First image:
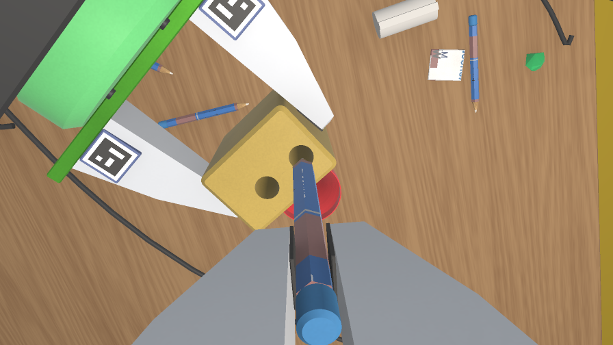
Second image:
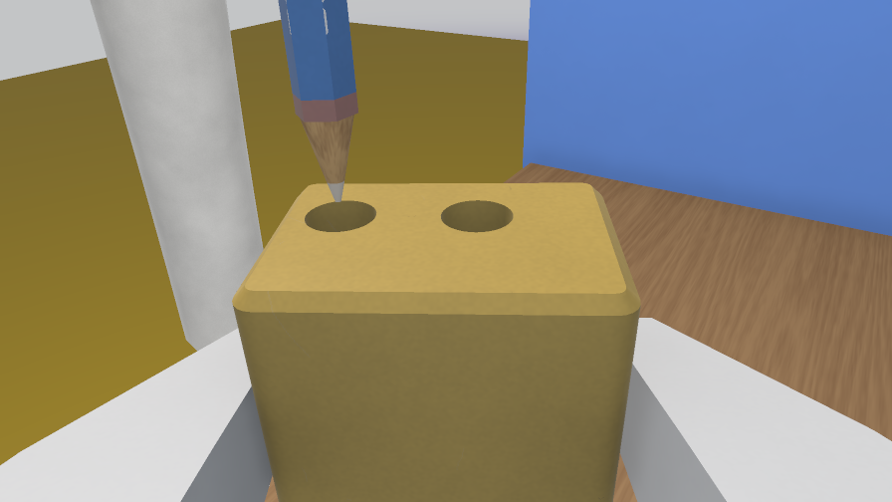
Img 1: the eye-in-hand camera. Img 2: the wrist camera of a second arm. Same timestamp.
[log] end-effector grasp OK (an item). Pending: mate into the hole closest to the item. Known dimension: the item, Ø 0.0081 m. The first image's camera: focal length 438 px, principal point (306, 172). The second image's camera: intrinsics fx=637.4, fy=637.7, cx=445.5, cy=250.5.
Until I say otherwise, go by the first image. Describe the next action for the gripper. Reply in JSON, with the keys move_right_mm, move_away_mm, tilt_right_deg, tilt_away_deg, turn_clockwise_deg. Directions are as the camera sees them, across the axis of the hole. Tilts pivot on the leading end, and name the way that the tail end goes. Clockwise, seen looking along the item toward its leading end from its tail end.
{"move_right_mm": -0.4, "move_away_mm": -0.2, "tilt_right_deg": 0, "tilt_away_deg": 0, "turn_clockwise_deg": 0}
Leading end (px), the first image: (302, 159)
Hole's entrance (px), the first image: (301, 157)
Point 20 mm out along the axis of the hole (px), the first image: (302, 174)
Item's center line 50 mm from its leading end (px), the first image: (307, 214)
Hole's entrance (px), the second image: (340, 215)
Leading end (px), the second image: (338, 201)
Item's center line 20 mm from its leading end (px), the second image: (318, 49)
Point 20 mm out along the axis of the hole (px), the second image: (322, 67)
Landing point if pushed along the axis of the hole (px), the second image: (339, 214)
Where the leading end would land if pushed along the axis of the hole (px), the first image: (302, 157)
